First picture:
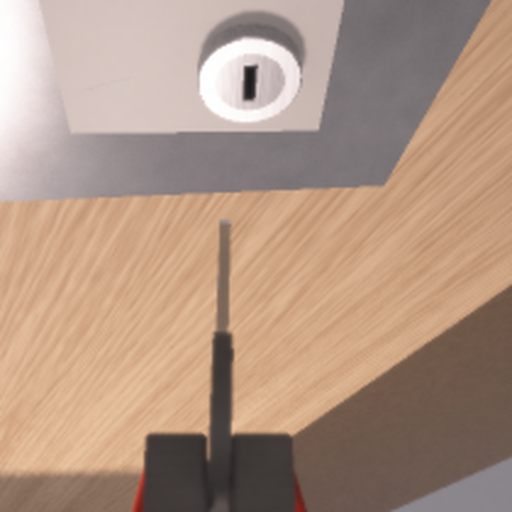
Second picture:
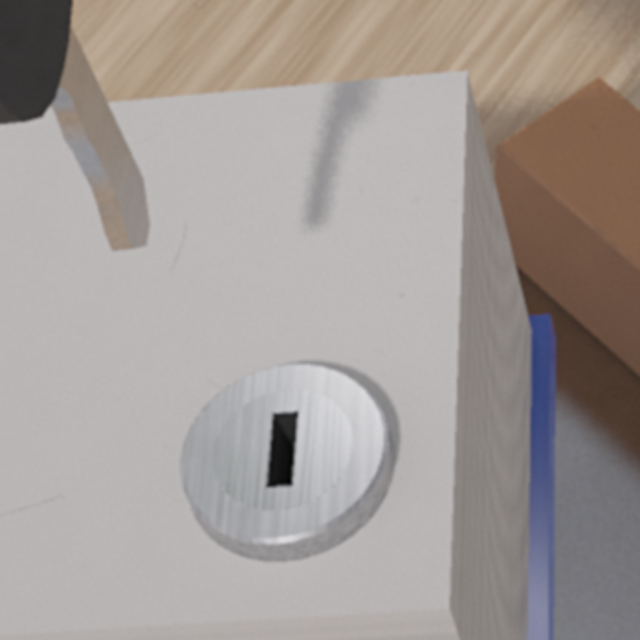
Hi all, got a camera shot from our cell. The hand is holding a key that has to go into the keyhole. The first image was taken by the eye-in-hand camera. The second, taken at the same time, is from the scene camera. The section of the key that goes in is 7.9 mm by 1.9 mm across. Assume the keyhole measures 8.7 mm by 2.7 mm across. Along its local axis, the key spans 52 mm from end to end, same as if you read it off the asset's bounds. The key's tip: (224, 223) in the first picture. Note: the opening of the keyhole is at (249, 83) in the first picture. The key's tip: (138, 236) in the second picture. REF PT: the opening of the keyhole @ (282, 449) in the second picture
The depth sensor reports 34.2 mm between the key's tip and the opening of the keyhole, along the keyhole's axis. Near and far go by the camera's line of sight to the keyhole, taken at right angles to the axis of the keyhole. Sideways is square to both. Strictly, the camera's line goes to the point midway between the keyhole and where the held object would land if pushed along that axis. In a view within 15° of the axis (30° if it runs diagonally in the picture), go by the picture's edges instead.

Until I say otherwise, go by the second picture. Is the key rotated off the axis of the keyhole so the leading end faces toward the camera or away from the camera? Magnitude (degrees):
toward, 1°

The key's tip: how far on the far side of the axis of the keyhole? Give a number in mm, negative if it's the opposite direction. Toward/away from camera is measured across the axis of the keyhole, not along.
2.6

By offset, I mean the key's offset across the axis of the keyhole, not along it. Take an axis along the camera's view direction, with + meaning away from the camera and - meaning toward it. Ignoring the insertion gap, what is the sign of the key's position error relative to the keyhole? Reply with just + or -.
+

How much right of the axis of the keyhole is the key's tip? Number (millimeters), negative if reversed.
-4.9

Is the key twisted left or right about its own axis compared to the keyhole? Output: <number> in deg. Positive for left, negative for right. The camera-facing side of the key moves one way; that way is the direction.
1
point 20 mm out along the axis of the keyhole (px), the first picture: (253, 162)
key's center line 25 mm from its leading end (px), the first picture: (221, 349)
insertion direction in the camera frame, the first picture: [0.00, -0.92, 0.40]
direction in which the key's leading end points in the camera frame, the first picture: [0.04, -0.91, 0.40]
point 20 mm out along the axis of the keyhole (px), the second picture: (235, 329)
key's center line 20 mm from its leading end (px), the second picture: (66, 89)
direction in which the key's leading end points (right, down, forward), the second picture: [0.21, 0.62, 0.76]
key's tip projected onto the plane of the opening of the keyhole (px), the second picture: (227, 448)
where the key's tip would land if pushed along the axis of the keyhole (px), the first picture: (221, 81)

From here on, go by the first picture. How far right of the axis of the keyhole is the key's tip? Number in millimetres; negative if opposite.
-5.5

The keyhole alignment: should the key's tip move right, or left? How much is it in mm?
right, 5.5 mm
